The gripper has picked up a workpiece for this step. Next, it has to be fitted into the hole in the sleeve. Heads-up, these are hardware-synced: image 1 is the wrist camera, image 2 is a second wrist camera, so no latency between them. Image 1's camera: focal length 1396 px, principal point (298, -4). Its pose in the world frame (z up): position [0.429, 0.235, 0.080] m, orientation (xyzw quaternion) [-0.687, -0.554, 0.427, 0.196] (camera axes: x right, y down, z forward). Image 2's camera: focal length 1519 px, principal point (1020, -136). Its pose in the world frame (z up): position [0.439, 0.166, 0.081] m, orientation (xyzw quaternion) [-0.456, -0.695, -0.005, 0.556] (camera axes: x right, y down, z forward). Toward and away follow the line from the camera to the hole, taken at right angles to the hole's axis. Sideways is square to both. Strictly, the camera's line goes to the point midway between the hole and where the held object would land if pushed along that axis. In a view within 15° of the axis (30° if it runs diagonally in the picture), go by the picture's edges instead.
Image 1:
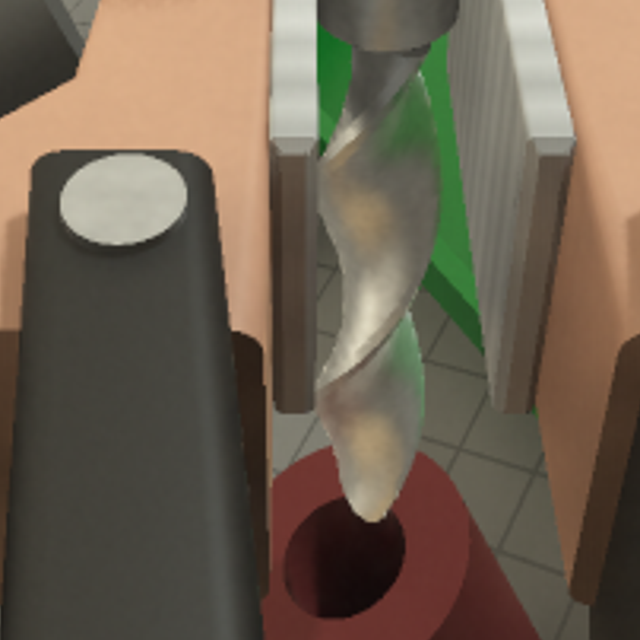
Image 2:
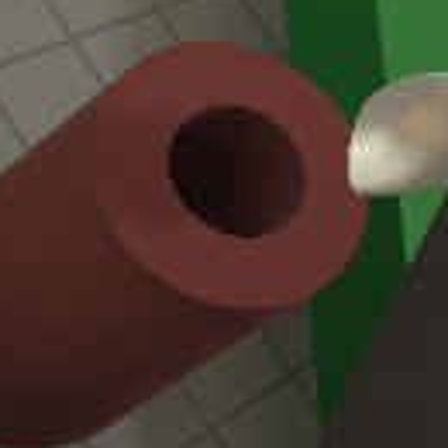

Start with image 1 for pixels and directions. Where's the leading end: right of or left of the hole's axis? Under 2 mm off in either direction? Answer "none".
Right
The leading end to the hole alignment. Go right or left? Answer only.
Left
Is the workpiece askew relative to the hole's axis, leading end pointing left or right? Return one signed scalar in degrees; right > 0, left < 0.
-19
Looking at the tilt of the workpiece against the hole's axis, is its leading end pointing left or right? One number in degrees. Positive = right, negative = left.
-19
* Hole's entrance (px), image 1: (343, 555)
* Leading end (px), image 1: (363, 474)
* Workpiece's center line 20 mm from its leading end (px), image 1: (371, 301)
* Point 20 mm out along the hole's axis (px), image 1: (248, 414)
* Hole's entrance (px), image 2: (239, 170)
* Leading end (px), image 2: (368, 144)
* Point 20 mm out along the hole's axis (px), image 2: (405, 49)
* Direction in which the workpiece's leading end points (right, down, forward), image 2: [-0.95, 0.25, 0.17]
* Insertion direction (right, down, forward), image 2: [-0.78, 0.50, 0.38]
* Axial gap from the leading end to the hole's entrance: 8.5 mm
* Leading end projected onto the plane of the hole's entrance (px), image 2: (300, 191)
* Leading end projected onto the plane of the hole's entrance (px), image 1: (399, 532)
